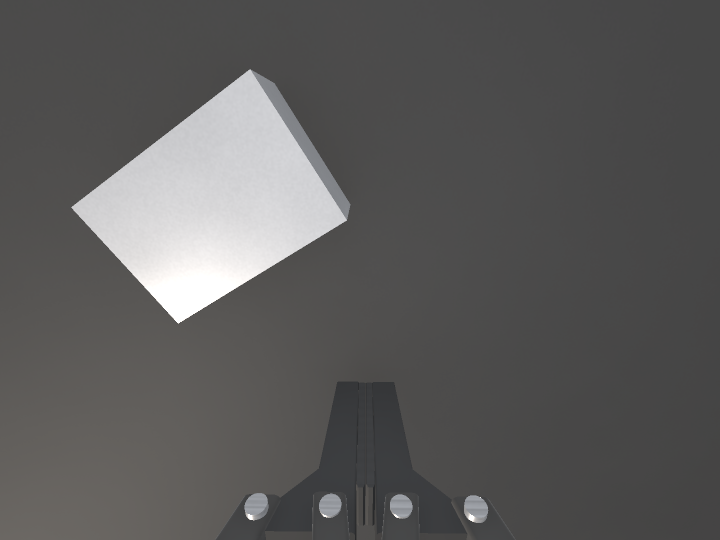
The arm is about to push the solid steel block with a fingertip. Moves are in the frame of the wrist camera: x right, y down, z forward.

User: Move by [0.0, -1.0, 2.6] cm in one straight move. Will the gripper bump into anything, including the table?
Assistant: Yes.

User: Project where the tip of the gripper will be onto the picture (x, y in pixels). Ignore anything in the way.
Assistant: [365, 348]
